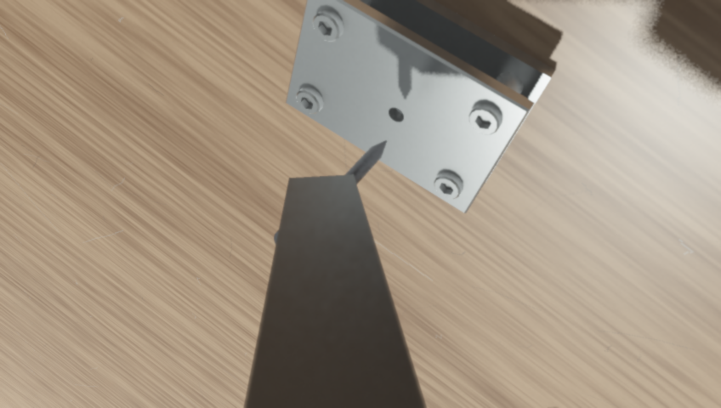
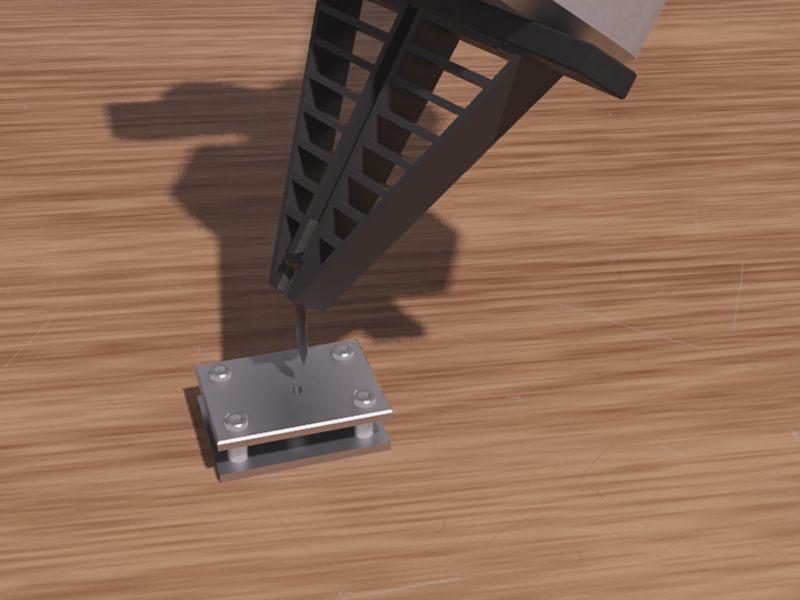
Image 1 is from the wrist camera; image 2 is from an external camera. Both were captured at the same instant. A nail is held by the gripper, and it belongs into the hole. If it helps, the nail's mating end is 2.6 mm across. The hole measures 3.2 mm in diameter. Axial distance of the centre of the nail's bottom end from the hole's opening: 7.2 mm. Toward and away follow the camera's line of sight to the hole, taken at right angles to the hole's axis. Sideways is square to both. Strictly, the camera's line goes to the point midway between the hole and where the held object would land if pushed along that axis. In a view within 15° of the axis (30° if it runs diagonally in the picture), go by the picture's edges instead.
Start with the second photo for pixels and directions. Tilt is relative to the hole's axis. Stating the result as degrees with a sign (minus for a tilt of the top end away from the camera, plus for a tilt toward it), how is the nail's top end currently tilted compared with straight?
-4°

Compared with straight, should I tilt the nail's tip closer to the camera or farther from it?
Farther from the camera.
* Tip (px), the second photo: (303, 364)

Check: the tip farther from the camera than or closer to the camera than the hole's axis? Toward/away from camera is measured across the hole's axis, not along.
Farther

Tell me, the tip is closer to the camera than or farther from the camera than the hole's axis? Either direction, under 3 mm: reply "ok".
ok
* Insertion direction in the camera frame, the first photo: [0.50, -0.63, 0.59]
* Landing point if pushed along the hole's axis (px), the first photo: (405, 117)

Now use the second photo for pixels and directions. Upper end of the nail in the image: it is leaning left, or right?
left

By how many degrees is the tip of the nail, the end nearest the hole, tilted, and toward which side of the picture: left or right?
2° to the right
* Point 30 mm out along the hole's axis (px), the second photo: (296, 289)
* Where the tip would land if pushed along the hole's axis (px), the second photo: (303, 387)
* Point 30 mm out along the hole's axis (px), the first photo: (306, 221)
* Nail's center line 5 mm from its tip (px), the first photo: (372, 156)
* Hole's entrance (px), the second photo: (297, 389)
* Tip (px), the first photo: (386, 141)
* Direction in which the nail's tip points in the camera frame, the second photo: [0.01, 0.85, 0.53]
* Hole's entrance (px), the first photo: (396, 114)
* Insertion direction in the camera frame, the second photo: [-0.04, 0.81, 0.58]
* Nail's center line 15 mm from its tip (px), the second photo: (300, 311)

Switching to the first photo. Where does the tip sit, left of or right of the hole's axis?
Right

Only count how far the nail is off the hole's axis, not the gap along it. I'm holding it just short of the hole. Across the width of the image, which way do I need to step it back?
To the left.
